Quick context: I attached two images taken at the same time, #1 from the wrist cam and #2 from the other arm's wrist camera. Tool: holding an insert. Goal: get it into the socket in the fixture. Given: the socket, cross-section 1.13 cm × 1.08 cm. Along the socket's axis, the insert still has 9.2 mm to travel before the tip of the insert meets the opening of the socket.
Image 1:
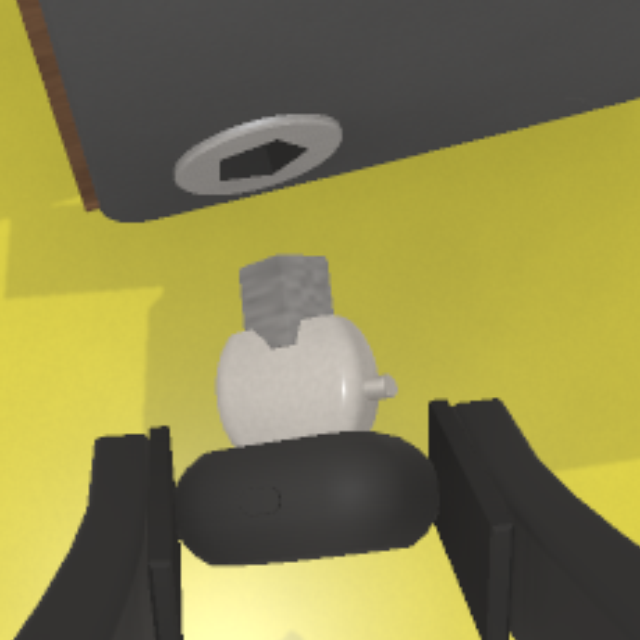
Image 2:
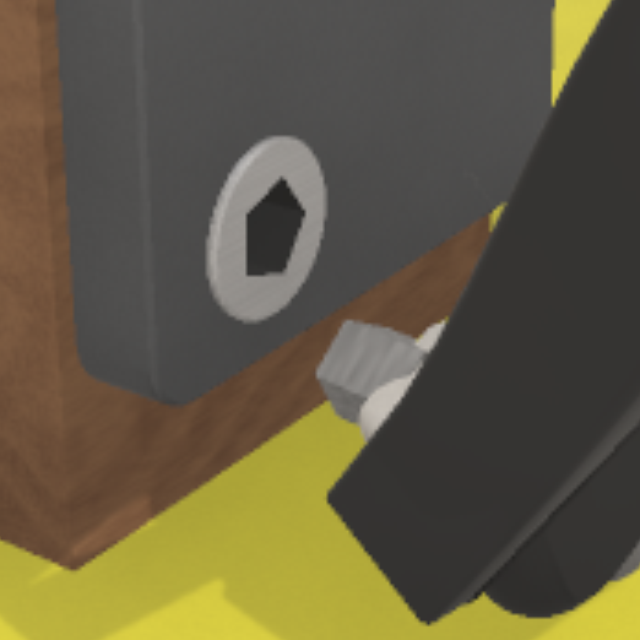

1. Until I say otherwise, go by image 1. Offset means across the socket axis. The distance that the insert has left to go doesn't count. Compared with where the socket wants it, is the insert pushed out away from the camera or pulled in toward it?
Pushed out
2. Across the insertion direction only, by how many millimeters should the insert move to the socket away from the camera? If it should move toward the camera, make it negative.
-13.7 mm
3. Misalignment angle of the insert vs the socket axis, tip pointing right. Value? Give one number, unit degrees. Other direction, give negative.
9
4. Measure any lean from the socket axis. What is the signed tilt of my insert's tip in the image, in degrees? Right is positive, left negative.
9°
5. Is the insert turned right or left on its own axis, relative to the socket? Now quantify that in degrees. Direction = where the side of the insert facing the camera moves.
27° left
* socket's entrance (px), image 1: (260, 161)
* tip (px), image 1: (284, 265)
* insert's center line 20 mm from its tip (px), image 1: (300, 424)
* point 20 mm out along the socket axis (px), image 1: (306, 324)
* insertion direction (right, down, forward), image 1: [-0.23, -0.90, 0.37]
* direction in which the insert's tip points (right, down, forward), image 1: [-0.07, -0.93, 0.36]
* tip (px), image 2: (350, 363)
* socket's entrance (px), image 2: (273, 230)
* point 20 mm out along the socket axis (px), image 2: (433, 274)
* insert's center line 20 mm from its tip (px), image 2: (494, 426)
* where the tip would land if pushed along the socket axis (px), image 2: (280, 341)
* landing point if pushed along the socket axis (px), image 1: (264, 197)
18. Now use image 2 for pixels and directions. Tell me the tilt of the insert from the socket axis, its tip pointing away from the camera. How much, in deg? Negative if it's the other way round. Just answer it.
8
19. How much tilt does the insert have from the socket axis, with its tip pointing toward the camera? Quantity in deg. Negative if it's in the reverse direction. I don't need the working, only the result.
-8
